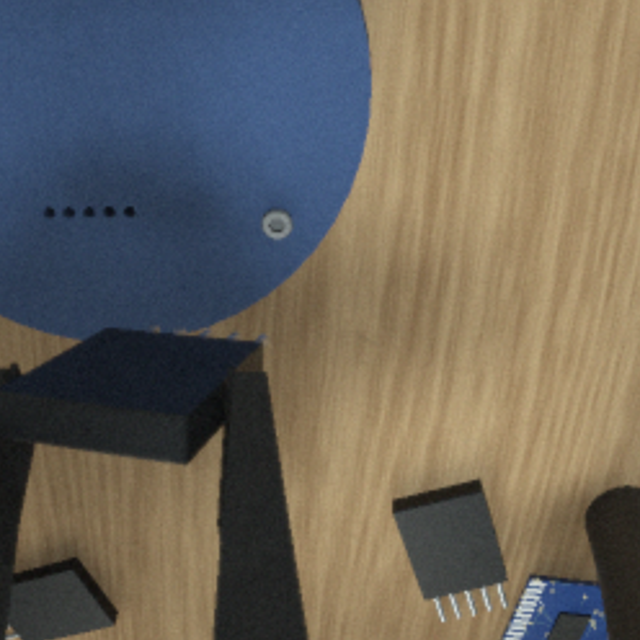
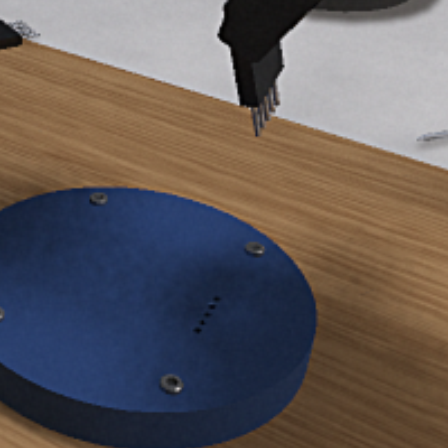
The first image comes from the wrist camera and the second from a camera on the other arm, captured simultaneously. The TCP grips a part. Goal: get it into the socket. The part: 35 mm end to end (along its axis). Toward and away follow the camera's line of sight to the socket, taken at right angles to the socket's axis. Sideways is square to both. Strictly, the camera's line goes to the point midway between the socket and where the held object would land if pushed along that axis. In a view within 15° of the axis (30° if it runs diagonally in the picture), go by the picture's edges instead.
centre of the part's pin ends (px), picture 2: (267, 119)
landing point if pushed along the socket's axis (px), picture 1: (246, 212)
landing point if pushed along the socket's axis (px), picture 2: (242, 259)
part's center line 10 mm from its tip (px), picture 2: (262, 83)
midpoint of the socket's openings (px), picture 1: (88, 212)
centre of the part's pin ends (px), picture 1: (208, 334)
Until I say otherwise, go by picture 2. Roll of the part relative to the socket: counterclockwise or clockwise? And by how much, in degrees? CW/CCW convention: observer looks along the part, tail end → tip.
clockwise, 1.5°
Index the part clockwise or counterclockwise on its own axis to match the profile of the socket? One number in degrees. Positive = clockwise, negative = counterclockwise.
-1.5
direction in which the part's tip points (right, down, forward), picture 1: [0.20, -0.14, 0.97]
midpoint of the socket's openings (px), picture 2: (206, 313)
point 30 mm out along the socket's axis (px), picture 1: (31, 290)
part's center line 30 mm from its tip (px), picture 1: (109, 410)
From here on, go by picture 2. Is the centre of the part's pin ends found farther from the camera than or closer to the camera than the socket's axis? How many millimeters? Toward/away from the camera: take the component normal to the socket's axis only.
farther, 25.7 mm
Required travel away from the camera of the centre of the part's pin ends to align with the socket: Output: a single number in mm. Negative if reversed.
-25.7
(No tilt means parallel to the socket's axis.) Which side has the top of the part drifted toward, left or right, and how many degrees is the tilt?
Left, 16.0°
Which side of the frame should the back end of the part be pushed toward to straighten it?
Right
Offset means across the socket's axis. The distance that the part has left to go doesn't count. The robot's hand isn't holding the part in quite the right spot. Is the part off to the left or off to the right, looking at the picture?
It's off to the right.
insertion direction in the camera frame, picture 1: [0.05, -0.39, 0.92]
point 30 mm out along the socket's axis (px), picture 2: (224, 210)
